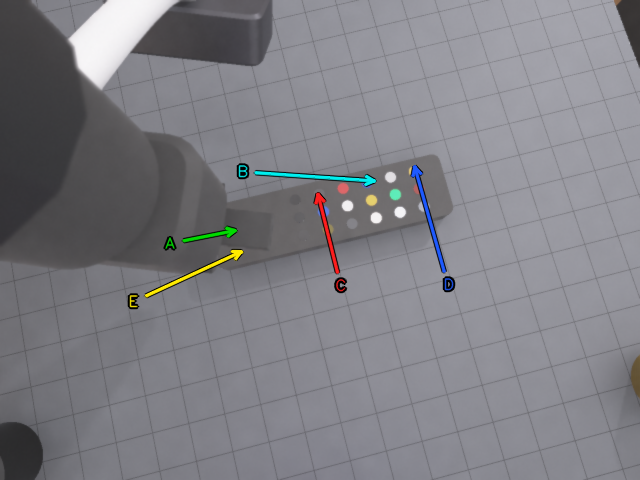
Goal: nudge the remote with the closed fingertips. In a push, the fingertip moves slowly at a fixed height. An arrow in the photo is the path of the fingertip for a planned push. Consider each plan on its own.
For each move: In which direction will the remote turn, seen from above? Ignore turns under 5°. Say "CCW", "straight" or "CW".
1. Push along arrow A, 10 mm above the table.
straight
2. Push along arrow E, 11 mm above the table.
straight
